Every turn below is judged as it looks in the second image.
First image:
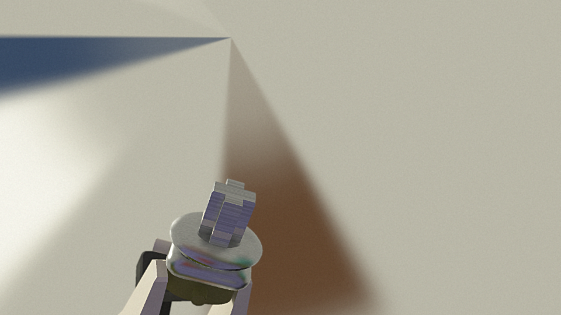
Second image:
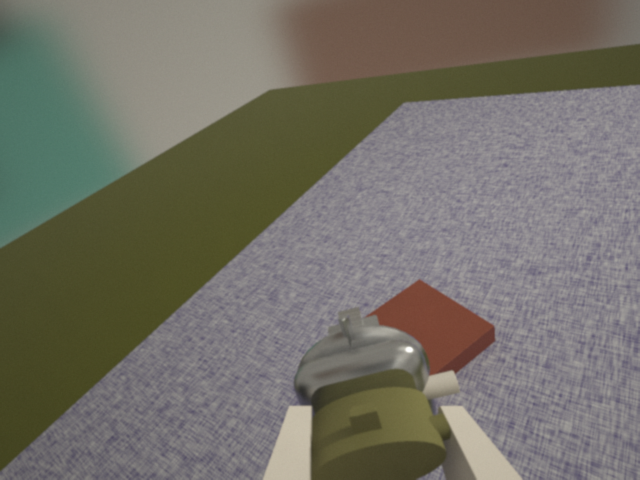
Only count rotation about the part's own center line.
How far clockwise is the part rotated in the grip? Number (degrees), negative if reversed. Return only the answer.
-16.3

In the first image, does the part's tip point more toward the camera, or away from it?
toward
